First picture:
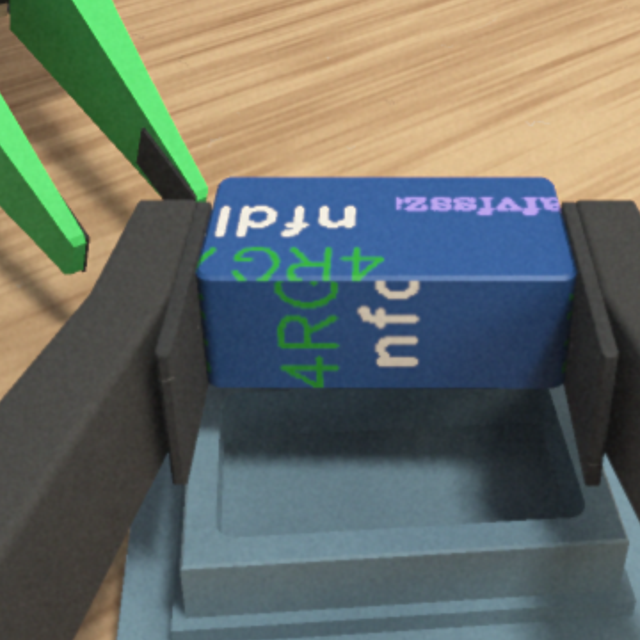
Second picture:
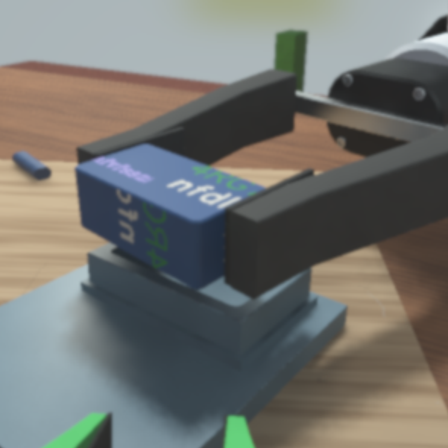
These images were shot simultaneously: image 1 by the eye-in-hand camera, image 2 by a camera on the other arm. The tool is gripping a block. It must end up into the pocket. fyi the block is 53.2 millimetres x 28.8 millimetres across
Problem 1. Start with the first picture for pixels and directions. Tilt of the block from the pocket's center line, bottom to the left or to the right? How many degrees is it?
1 degree right
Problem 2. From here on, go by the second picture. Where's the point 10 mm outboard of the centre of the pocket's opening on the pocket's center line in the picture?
[197, 232]
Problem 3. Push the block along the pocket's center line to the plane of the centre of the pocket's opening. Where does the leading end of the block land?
[170, 276]
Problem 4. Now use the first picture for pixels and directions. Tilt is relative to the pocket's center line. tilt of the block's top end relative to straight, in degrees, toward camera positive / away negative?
-3°
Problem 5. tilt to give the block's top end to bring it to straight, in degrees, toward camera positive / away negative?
+3°
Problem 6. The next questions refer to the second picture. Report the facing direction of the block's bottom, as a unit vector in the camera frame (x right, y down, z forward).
[-0.01, 0.91, 0.42]
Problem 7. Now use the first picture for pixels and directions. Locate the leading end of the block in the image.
[385, 330]
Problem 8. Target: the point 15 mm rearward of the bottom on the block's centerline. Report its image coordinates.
[385, 251]
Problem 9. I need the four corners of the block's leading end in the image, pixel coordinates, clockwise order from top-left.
[231, 280], [540, 280], [563, 388], [209, 387]
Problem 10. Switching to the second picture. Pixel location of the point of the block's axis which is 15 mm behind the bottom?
[168, 193]
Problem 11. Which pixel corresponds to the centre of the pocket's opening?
[197, 259]
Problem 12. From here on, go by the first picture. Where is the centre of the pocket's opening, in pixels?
[394, 451]
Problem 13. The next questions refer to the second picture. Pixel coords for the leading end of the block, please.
[169, 238]
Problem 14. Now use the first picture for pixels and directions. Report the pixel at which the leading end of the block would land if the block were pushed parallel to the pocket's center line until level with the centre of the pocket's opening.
[384, 391]
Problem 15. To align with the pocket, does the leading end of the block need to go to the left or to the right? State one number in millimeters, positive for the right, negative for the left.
2
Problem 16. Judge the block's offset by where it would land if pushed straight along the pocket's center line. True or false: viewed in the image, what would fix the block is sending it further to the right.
True
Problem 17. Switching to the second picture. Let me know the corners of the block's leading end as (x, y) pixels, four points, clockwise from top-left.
[80, 226], [149, 198], [266, 251], [197, 291]
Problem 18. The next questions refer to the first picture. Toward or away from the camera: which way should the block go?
Toward the camera
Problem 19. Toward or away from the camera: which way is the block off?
Away from the camera
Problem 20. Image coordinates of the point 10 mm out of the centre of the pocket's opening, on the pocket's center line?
[396, 404]
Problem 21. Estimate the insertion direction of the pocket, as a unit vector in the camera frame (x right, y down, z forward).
[-0.02, 0.83, 0.55]
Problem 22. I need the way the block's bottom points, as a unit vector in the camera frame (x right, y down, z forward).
[0.01, 0.86, 0.52]
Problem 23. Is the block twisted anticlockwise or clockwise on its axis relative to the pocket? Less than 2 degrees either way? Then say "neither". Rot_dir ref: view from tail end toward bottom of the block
clockwise
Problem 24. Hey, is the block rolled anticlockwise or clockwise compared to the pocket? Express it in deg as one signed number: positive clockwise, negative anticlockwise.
6
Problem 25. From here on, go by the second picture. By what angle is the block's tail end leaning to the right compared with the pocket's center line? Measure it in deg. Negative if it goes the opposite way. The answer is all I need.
-1
